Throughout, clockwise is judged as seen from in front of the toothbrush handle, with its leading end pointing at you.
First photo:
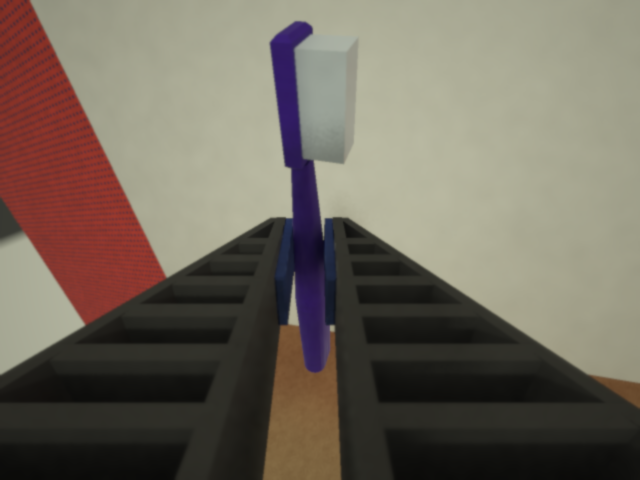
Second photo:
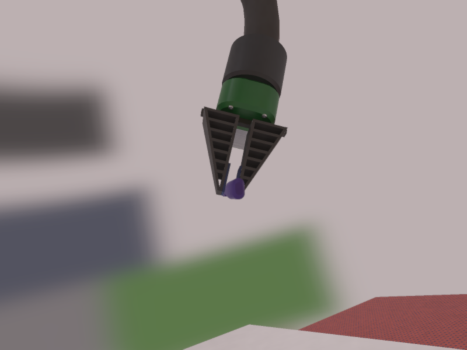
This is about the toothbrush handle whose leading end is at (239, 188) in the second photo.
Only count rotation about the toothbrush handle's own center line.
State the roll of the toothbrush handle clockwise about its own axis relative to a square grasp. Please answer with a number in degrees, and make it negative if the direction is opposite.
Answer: -17

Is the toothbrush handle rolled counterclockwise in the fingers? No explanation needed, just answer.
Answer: Yes
